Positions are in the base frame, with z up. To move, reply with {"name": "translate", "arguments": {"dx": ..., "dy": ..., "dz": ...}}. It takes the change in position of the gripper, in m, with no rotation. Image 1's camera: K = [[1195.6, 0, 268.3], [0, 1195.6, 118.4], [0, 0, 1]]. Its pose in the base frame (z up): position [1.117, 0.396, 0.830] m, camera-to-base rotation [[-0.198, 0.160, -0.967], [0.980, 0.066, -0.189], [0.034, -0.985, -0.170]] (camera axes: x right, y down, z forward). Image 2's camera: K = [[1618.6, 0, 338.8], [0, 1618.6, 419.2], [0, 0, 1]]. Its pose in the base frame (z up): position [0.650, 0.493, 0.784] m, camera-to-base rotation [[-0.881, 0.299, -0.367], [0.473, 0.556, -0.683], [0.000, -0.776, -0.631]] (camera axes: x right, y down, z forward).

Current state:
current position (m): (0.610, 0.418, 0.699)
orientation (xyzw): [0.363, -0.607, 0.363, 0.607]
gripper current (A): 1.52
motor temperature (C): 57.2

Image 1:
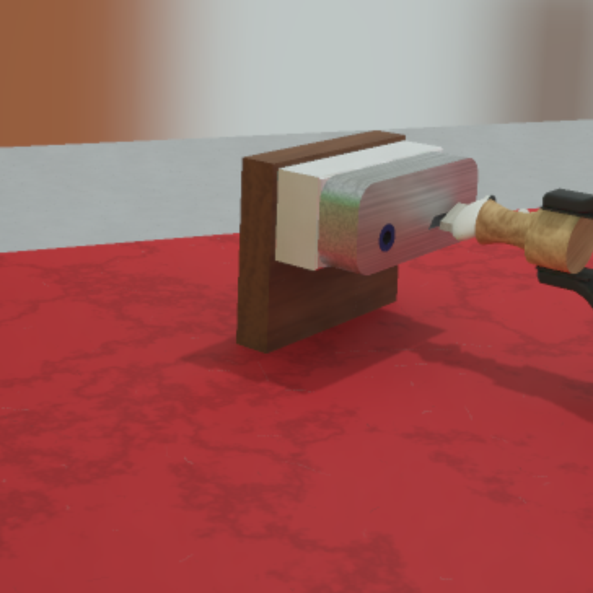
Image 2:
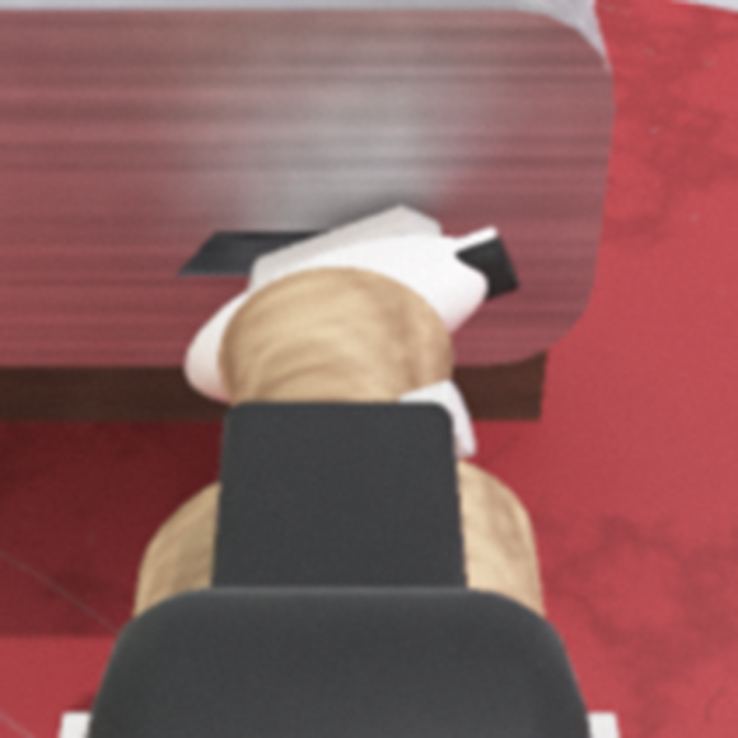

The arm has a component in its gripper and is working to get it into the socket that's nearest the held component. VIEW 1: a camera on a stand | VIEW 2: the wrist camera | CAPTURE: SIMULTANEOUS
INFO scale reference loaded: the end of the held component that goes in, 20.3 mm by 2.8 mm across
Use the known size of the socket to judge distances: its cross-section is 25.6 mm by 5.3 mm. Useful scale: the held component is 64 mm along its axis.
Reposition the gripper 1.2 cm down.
{"name": "translate", "arguments": {"dx": 0.000, "dy": 0.000, "dz": -0.012}}

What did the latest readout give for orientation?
[0.363, -0.607, 0.363, 0.607]
